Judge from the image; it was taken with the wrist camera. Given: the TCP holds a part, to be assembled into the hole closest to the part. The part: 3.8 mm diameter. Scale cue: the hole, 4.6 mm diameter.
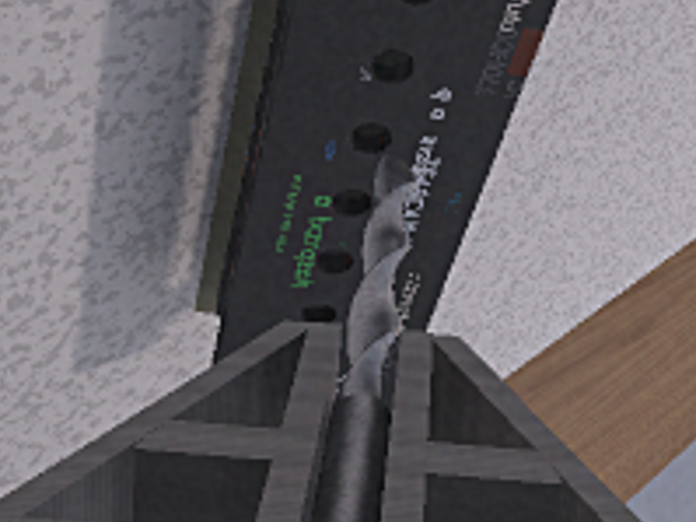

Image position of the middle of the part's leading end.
(398, 168)

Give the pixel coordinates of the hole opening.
(392, 67)

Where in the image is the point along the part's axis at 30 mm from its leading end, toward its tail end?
(361, 415)

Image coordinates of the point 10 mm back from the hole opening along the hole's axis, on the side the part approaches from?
(396, 140)

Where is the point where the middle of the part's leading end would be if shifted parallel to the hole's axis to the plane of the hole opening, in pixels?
(392, 68)

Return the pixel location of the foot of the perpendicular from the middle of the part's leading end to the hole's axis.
(397, 166)

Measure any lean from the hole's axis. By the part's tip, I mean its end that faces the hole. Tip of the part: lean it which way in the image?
Left

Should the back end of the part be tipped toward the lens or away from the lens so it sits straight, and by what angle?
Away from the lens, 20°

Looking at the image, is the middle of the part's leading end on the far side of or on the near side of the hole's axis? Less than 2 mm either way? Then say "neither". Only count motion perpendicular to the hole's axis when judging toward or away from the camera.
neither
